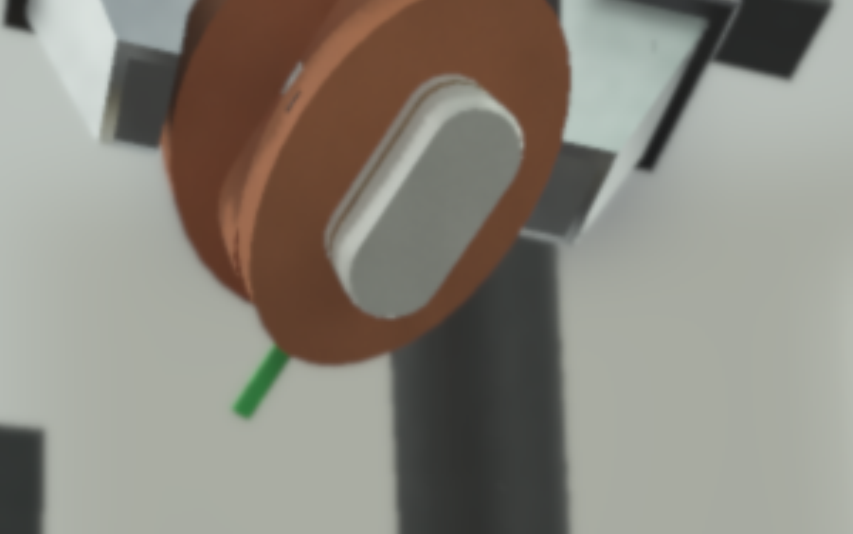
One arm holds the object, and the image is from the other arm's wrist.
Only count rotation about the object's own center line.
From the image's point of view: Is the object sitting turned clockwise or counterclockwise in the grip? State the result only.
clockwise

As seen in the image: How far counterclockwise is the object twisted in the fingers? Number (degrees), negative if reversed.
-20

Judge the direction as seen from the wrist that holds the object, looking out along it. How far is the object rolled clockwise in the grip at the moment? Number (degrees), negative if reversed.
-20

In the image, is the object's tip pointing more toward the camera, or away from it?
toward
